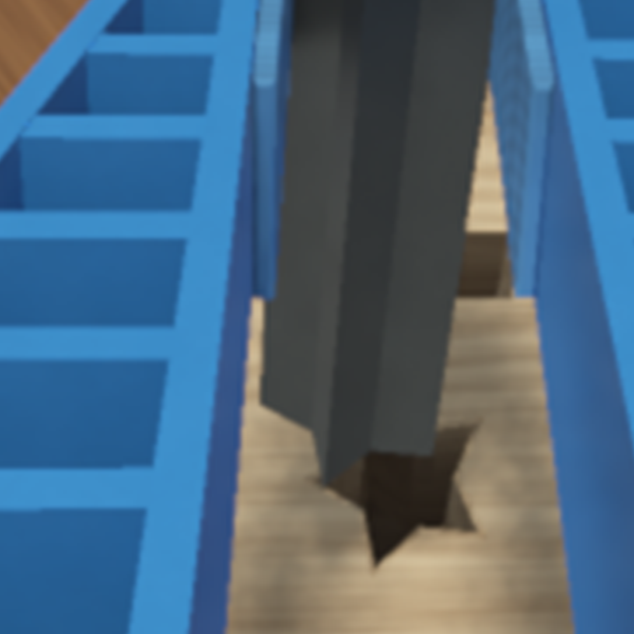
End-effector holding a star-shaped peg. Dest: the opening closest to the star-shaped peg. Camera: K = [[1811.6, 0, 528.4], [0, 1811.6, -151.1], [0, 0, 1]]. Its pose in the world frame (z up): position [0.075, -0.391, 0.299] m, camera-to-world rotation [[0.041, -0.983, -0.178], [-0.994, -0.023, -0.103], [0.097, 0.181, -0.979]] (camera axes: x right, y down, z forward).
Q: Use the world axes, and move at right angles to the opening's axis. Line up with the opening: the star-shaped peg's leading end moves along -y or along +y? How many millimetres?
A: -y, 6 mm

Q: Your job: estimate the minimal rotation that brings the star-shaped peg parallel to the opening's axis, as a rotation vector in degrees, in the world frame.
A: [-1, -14, 1]

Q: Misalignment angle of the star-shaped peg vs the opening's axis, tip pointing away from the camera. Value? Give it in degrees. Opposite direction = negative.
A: -14

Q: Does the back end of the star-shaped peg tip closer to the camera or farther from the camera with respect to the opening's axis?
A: farther

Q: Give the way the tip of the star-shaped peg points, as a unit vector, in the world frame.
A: [-0.87, 0.03, -0.49]

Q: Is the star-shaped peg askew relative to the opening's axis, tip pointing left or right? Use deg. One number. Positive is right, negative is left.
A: -1

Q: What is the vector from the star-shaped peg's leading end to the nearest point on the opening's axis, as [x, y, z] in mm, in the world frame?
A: [0.5, -6.3, -0.5]
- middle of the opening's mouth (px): (403, 477)
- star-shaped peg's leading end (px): (354, 405)
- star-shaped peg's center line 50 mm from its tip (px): (386, 78)
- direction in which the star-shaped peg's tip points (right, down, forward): [-0.12, 0.77, 0.63]
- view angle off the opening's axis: 17 deg
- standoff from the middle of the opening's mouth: 27 mm
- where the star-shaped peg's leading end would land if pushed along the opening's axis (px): (349, 484)
